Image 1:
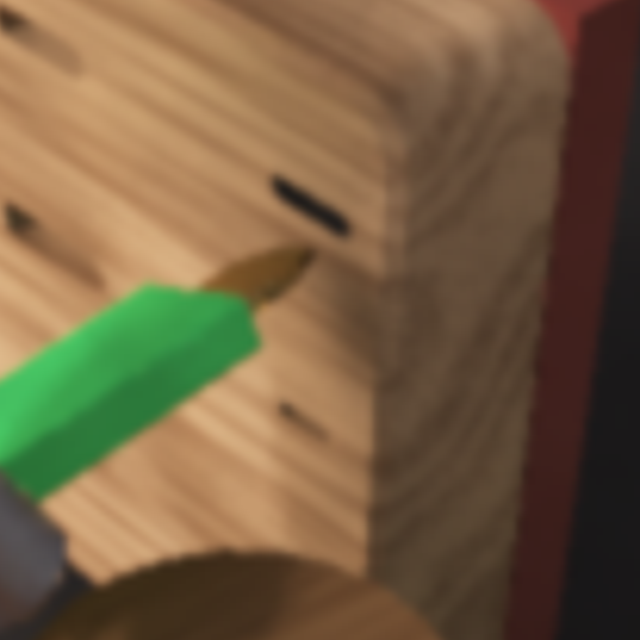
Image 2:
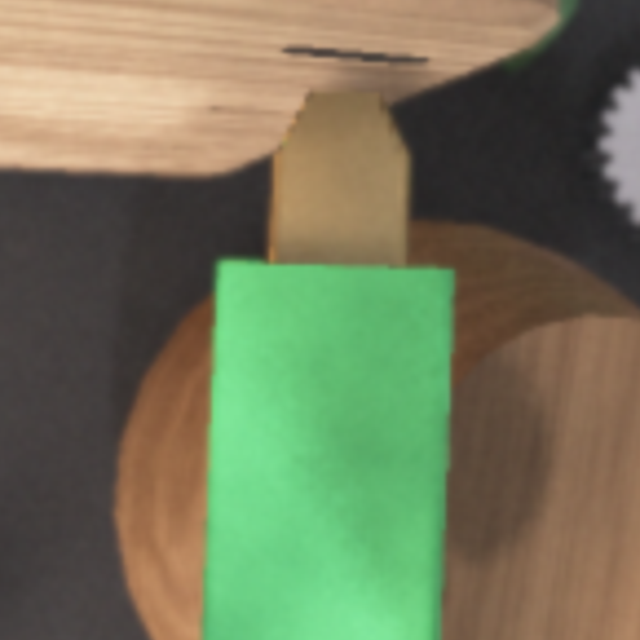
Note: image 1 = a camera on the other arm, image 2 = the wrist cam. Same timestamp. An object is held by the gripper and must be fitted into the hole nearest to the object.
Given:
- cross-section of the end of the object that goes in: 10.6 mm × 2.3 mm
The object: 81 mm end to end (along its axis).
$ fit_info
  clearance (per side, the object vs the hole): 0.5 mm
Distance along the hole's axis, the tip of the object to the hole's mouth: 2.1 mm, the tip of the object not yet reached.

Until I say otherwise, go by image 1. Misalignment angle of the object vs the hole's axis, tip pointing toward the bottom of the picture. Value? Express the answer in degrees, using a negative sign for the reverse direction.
-3

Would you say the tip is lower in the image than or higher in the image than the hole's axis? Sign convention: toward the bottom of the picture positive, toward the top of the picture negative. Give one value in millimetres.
3

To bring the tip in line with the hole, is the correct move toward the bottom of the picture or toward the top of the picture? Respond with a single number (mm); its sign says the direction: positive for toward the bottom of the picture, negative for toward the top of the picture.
-3

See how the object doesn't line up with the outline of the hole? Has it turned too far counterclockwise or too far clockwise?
counterclockwise

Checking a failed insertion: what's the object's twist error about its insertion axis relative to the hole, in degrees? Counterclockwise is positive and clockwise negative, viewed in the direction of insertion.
26°

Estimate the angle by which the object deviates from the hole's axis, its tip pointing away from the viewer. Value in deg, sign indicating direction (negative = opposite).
-3

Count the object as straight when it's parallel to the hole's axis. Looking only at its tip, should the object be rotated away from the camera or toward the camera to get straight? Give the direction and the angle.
Away from the camera, 3°

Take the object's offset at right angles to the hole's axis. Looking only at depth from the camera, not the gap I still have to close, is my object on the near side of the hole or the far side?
It's on the far side.

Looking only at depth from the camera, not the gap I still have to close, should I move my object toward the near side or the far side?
Toward the near side.
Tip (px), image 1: (299, 250)
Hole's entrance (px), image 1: (310, 207)
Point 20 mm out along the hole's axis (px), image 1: (163, 291)
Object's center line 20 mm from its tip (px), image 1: (152, 348)
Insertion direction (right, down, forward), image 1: [0.69, -0.41, 0.59]
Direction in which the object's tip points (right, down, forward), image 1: [0.69, -0.47, 0.55]
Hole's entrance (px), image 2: (357, 55)
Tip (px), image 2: (345, 91)
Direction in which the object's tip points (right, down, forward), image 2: [0.03, -1.00, 0.05]
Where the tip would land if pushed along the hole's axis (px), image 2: (345, 65)
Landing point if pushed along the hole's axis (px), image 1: (313, 242)

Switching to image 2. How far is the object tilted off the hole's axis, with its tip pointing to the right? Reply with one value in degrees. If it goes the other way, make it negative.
1

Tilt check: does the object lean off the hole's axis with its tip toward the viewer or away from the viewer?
Toward

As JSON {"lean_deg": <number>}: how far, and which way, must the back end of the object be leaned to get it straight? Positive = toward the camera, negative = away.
{"lean_deg": 4}
